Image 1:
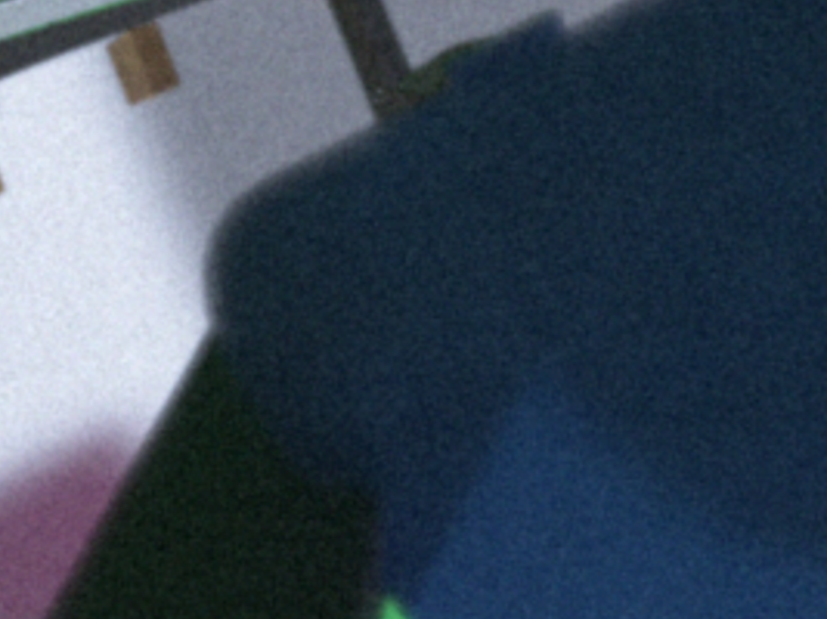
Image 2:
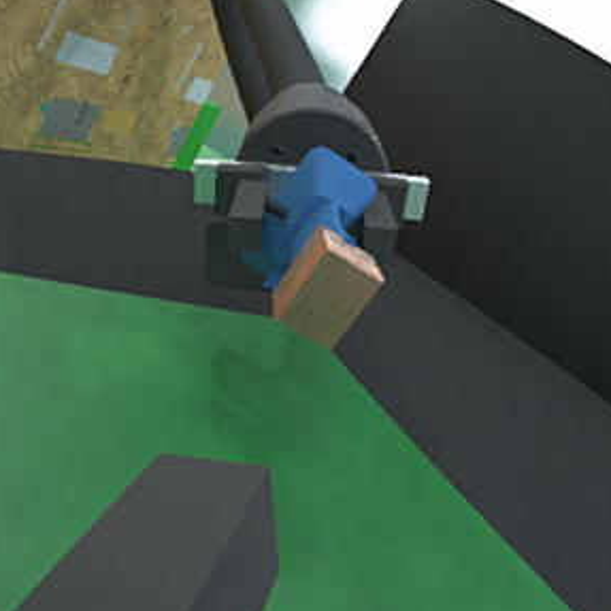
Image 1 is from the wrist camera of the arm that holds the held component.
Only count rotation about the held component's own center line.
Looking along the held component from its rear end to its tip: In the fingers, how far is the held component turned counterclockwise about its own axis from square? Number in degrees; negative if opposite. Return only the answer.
29
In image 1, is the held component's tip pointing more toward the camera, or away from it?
away
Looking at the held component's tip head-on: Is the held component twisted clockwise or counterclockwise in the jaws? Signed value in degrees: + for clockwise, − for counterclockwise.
29
